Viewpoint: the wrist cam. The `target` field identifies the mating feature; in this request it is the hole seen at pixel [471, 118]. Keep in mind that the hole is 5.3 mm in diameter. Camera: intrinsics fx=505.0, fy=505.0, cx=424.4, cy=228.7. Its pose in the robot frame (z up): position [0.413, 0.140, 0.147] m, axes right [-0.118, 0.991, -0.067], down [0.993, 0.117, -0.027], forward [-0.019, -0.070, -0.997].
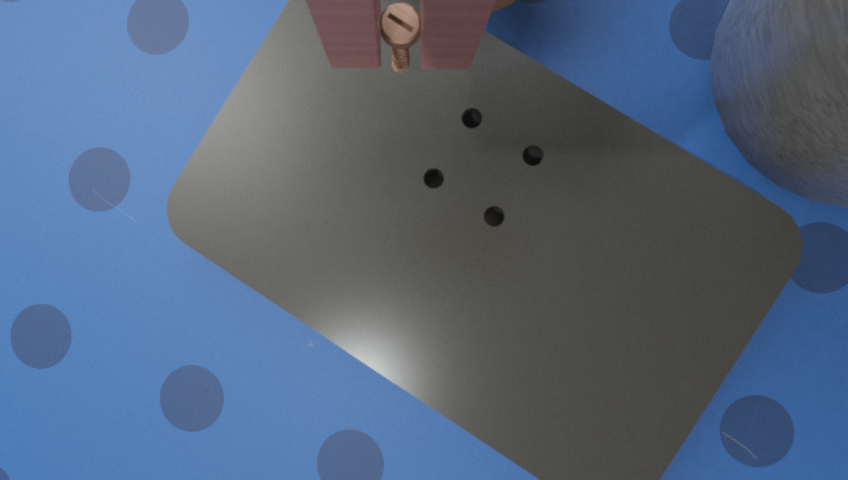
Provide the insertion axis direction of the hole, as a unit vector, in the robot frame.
[0.00, 0.00, -1.00]
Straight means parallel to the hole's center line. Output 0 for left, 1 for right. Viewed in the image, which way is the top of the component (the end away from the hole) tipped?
1
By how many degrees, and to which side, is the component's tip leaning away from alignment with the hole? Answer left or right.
6 degrees, left
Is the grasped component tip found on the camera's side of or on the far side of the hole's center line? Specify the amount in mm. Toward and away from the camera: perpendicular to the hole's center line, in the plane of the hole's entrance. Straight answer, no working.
Far side, 10.8 mm
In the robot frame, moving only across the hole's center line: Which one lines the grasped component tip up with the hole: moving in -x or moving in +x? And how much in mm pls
+x, 6.6 mm
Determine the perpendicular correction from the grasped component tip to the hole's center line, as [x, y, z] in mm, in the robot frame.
[6.6, 17.5, 0.0]
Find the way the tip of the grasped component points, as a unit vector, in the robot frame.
[0.00, -0.12, -0.99]
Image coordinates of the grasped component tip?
(400, 64)
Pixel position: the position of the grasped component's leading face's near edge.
(401, 73)
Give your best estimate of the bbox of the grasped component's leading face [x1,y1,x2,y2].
[391, 56, 409, 73]
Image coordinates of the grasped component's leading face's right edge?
(409, 63)
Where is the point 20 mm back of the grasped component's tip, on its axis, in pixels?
(400, 28)
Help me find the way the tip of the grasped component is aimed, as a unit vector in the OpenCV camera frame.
[-0.05, 0.01, 1.00]
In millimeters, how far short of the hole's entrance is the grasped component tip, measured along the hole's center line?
Unclear when looking along the axis: about 5 to 20 mm. A look from the side would settle it.
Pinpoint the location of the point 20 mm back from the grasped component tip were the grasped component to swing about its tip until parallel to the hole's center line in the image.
(388, 27)
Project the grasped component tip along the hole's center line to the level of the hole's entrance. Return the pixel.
(407, 86)
